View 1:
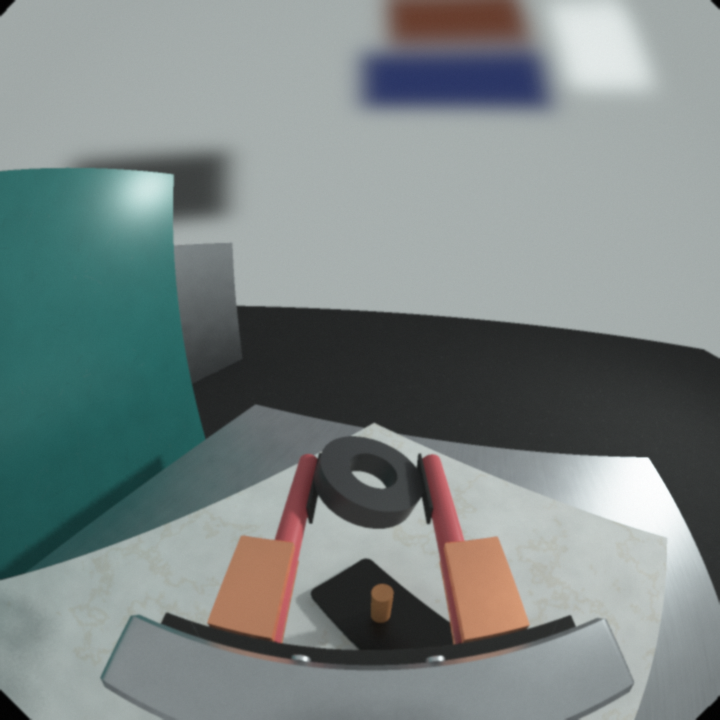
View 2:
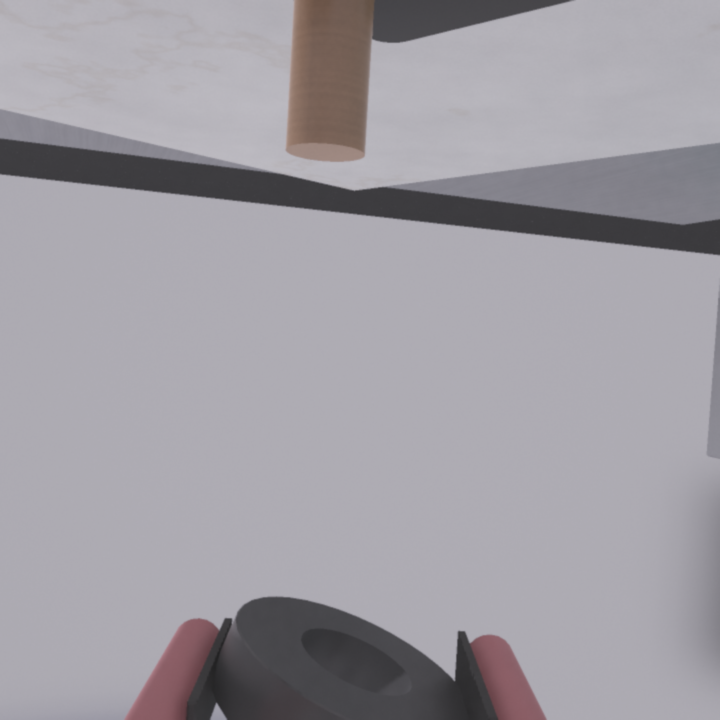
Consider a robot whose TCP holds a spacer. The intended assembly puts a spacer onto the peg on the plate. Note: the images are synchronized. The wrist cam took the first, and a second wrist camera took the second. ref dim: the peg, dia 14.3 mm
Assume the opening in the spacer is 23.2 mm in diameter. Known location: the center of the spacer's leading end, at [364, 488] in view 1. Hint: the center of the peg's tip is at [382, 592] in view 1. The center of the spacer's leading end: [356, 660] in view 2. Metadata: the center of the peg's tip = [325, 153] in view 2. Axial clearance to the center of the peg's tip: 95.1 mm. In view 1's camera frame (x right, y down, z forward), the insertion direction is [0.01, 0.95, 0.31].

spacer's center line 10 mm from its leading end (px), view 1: [372, 473]
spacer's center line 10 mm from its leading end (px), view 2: [336, 707]
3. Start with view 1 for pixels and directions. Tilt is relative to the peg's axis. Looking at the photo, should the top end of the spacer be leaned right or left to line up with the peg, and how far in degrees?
Left, 20°
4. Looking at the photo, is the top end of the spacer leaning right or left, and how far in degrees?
Right, 20°
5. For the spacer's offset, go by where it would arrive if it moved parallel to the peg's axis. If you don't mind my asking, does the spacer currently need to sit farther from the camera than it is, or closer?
closer
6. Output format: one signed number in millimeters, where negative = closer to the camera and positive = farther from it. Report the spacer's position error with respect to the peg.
7.1
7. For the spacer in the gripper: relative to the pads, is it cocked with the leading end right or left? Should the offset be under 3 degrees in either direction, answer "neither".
left
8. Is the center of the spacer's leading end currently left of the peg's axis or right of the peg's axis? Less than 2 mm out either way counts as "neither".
left
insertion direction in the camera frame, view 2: [0.06, -1.00, -0.03]
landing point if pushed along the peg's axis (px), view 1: [365, 583]
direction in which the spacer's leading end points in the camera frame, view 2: [0.39, -0.92, -0.02]
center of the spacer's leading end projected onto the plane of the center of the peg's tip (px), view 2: [386, 165]
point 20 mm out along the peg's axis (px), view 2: [318, 264]
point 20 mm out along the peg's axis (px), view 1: [383, 578]
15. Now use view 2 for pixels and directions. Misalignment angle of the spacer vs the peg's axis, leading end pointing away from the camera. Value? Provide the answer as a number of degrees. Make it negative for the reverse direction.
0
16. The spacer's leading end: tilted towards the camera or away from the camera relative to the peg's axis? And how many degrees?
0 degrees
